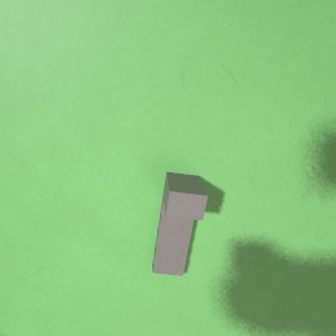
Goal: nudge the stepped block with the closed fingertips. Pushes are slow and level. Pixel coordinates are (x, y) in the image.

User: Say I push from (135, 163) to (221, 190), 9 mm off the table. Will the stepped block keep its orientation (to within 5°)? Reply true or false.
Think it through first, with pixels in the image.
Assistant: In the image, it goes mostly right.
The center of mass is at (178, 216).
The push's line passes above the center of mass.
Pushing right, above the center of mass, turns it clockwise.
Answer: false
